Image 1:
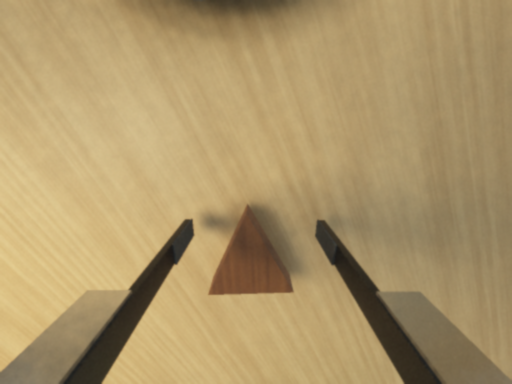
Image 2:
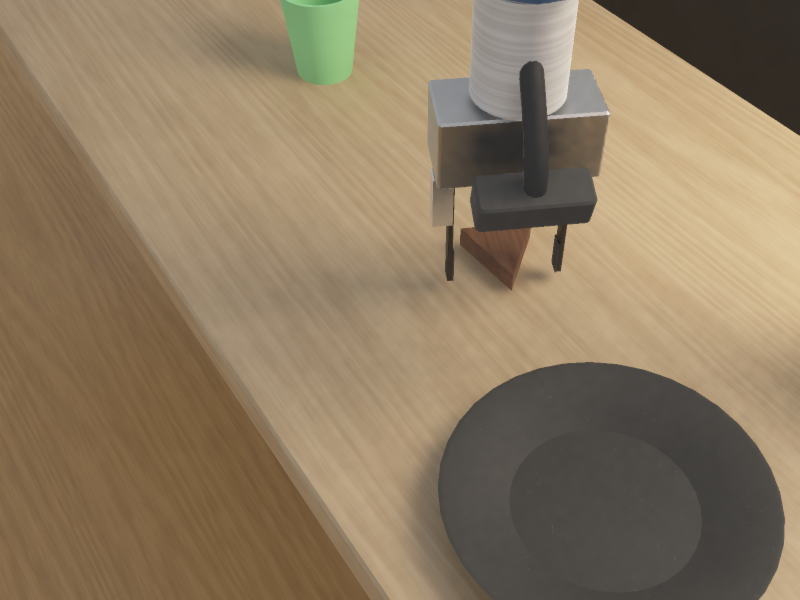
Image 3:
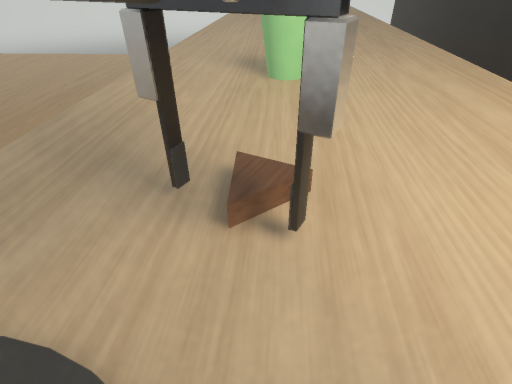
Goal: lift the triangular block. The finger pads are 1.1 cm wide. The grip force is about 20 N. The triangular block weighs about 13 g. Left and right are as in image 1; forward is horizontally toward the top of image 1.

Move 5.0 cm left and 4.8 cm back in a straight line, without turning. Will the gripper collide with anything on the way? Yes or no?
Yes
